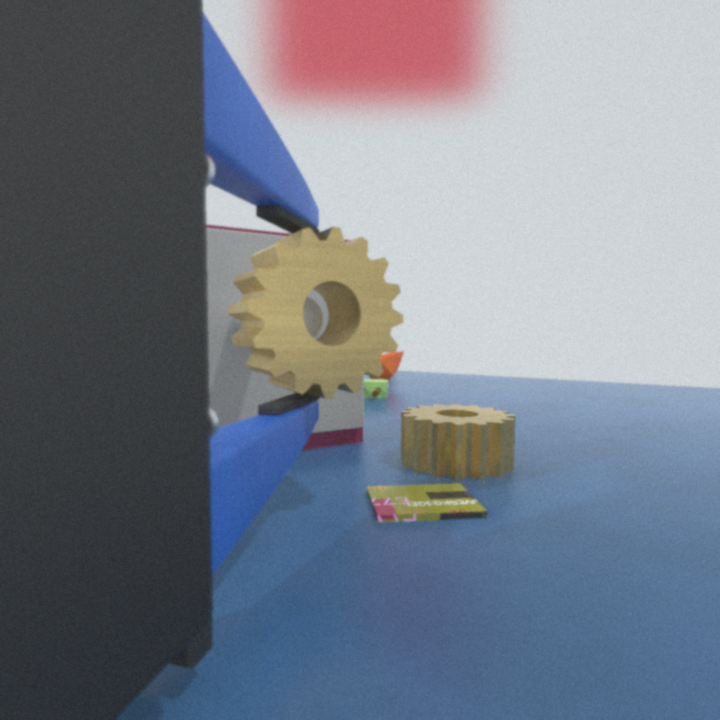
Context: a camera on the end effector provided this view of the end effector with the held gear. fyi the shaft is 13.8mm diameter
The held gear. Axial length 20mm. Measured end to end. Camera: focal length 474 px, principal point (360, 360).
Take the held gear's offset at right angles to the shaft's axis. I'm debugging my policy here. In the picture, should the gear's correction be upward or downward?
Downward
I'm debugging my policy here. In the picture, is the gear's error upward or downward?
Upward
